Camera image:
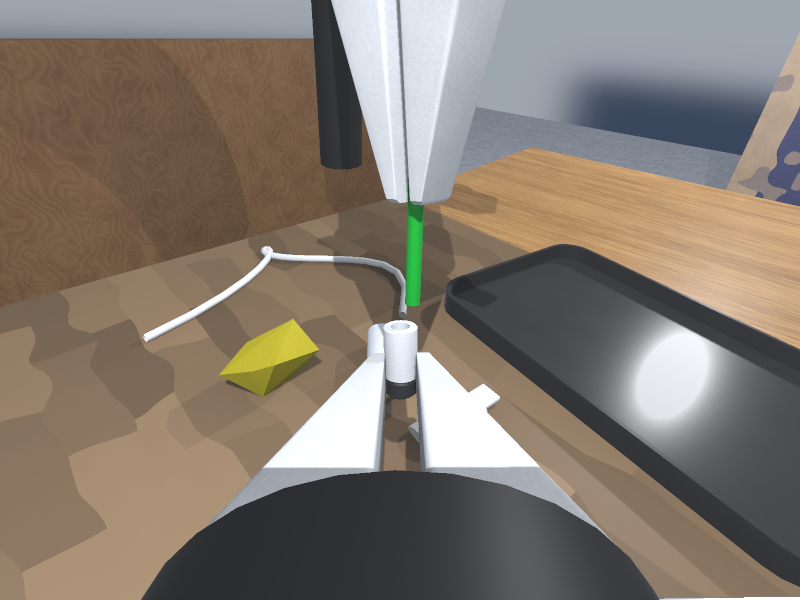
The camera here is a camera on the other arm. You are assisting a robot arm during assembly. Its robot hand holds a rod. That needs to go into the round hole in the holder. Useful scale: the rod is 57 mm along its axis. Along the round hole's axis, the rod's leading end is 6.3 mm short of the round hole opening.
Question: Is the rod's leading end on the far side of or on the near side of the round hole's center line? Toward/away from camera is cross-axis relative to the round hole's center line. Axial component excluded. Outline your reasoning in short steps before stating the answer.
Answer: Tip at (412, 304), round hole at (400, 326)
Gap along the axis ≈ 6.3 mm
Pushed straight in, it lands at (412, 321)
Its miss has a component of 4.3 px to the far side
Scale that way ≈ 1.13 px/mm
Offset = 4.3 / 1.13 = 3.8 mm
Answer: Far side

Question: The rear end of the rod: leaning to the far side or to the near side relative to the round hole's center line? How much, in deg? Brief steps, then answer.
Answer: If it were straight, the rod would be seen about 70° from end-on
It's seen about 68° from end-on
Its rear end leans 70 - 68 = 2° to the near side, so its tip points to the far side
Answer: 2 deg to the near side

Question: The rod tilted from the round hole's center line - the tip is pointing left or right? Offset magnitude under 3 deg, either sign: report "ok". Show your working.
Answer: Tip at (412, 304)
30 mm back along its center line: (415, 214)
If it were straight, that would be at (411, 214)
The difference has a component of 3.5 px right
At about 3.2 px/mm, that's 3.5 / 3.2 = 1.1 mm
Its rear end leans asin(1.1 / 30) = 2° that way, so its tip points left
Answer: ok
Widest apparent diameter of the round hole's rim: 19 px
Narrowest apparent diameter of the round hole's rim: 7 px
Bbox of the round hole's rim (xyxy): [390, 322, 409, 329]
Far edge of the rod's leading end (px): (412, 301)
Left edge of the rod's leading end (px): (405, 303)
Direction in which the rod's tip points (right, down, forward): [-0.02, 0.94, 0.34]
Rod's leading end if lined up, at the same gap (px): (400, 308)
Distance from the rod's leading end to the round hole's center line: 5.6 mm
